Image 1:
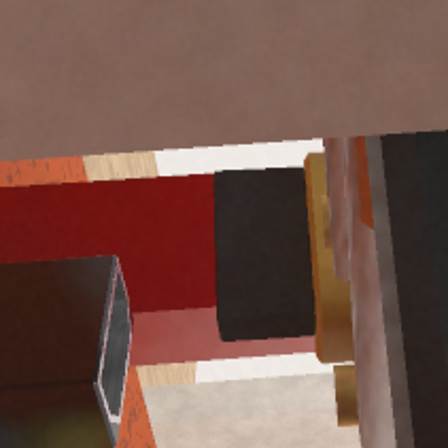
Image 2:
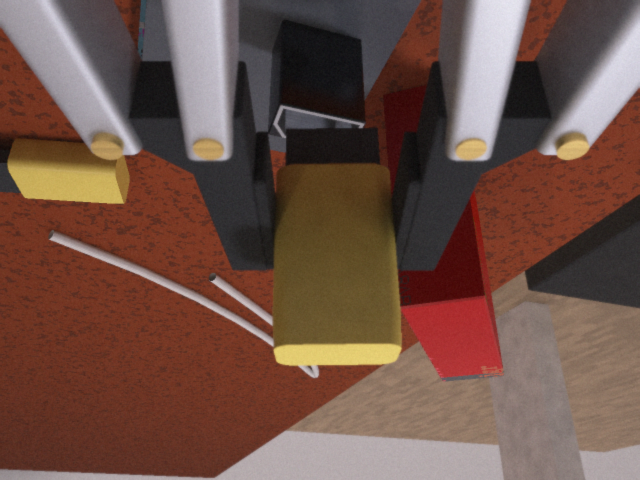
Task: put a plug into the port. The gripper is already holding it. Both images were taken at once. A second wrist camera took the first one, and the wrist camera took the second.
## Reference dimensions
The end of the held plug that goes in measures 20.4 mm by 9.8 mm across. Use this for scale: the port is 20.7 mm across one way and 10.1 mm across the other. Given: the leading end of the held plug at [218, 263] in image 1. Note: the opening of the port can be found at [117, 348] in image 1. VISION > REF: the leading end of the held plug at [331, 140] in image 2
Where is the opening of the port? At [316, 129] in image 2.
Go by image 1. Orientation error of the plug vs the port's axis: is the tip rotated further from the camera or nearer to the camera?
nearer

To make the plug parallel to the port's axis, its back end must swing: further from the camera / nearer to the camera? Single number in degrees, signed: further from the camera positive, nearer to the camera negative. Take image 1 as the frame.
-2

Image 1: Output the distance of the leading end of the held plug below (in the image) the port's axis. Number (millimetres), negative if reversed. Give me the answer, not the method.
-9.7

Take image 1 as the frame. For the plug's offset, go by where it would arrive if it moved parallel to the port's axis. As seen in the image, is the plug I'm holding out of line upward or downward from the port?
upward

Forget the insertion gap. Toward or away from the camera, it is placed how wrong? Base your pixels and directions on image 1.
Too much toward the camera

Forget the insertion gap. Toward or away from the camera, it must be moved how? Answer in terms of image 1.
Away from the camera

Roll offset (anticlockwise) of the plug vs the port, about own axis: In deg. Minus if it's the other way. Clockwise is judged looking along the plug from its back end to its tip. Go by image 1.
+18

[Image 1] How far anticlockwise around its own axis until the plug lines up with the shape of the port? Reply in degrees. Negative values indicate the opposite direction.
-18

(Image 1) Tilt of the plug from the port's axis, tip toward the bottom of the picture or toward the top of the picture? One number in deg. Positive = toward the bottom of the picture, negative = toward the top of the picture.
-1
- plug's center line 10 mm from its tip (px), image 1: [301, 258]
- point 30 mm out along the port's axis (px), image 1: [347, 330]
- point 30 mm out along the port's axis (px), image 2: [316, 227]
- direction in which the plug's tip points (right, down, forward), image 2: [-0.01, -0.89, 0.45]
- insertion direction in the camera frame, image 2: [0.00, -0.87, 0.49]
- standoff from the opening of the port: 14.9 mm
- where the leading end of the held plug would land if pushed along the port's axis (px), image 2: [330, 92]
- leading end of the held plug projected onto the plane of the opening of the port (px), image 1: [93, 272]

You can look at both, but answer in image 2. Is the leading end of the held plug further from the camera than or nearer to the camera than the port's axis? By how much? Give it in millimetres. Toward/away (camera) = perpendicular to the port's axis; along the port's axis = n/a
13.6 mm nearer
